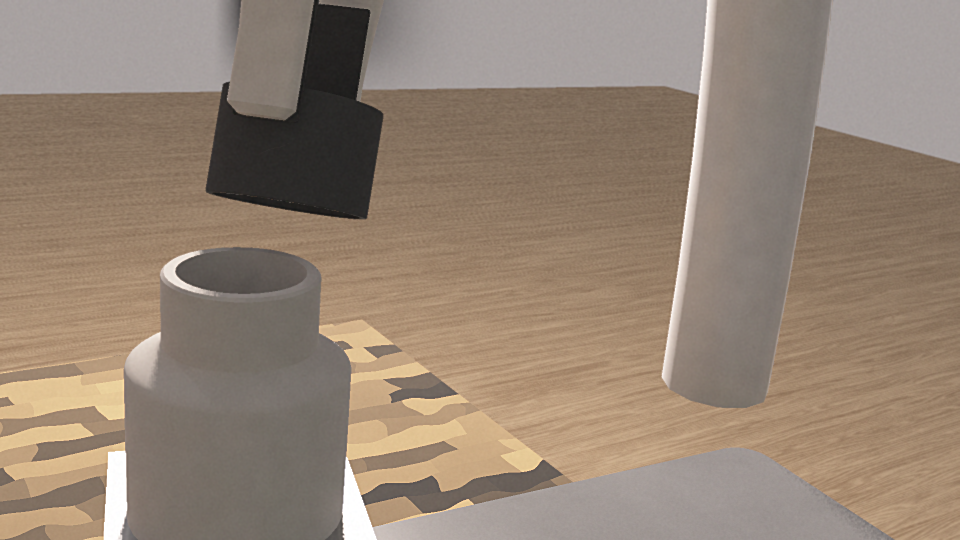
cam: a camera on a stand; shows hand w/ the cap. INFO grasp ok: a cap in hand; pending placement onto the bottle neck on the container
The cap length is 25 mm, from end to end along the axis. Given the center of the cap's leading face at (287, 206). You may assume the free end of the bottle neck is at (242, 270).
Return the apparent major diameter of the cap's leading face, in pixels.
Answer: 164 px

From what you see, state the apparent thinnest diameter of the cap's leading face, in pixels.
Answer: 9 px

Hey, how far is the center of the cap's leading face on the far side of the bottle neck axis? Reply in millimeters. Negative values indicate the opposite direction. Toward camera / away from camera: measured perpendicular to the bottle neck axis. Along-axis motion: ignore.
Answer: 27

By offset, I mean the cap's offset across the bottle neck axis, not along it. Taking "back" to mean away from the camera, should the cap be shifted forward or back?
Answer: forward

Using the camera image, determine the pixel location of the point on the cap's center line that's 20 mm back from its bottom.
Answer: (300, 121)

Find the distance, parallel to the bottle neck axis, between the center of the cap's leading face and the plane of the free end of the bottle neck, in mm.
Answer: 7 mm

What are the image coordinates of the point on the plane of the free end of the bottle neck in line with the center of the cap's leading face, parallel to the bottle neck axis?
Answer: (286, 233)

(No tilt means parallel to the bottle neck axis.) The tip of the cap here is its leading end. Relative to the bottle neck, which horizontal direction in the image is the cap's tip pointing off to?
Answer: Left

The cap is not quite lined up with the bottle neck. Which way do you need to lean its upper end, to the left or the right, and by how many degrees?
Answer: To the left, 8°

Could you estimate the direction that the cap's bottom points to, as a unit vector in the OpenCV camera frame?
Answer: [-0.16, 0.99, -0.02]

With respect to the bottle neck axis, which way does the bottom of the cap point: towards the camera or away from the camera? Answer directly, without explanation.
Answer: Towards
